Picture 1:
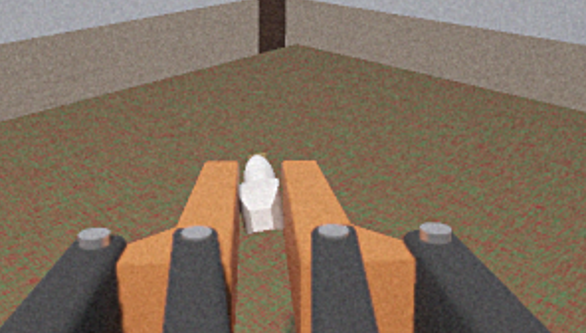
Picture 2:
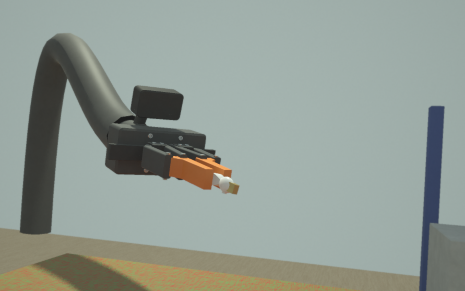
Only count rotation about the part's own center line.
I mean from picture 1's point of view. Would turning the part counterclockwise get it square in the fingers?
No
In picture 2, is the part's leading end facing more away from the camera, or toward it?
Toward
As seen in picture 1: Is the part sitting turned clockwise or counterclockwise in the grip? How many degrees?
Counterclockwise, 9°
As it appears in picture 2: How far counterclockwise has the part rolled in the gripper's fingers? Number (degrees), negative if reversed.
-9
